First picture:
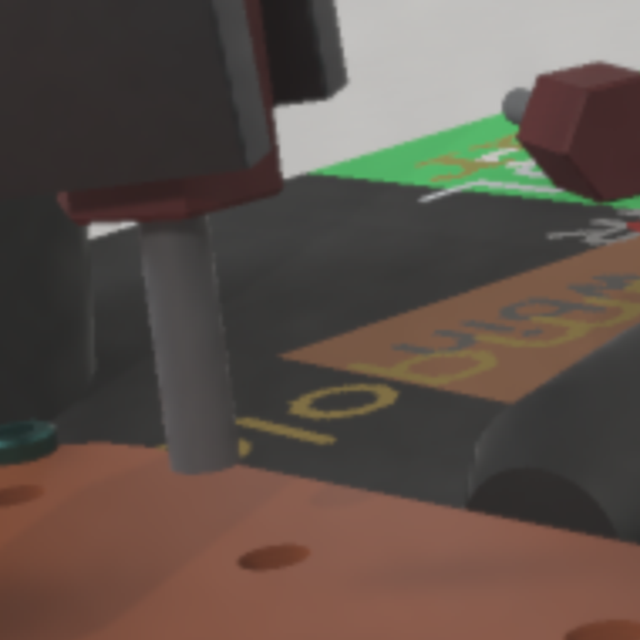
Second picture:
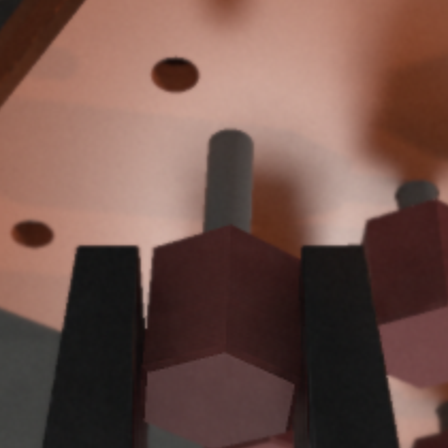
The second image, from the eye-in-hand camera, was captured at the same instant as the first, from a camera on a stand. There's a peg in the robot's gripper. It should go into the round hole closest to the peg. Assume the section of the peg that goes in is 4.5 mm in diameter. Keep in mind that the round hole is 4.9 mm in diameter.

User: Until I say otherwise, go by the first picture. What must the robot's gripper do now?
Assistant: Tilt the peg's back end 2.2° left, pivoting on its tip. Move the peg 3.3 mm right and 4.8 mm away from the camera. Then push it straight in.
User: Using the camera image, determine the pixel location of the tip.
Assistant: (205, 464)
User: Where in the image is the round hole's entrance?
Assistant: (273, 557)
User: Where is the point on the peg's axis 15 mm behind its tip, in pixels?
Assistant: (174, 235)
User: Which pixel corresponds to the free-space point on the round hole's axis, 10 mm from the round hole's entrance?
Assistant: (248, 411)
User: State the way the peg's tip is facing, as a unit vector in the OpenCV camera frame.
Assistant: [0.14, 0.98, 0.11]
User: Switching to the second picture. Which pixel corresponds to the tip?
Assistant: (231, 145)
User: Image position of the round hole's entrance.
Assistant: (175, 75)
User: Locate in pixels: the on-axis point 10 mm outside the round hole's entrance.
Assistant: (173, 146)
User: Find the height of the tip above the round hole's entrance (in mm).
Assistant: 8.3 mm
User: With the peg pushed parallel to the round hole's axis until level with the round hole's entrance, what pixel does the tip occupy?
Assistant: (230, 86)
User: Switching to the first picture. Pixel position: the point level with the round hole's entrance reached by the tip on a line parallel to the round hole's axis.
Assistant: (227, 588)
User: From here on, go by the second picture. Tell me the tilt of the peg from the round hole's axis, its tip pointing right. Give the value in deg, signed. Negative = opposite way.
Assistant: 2.4
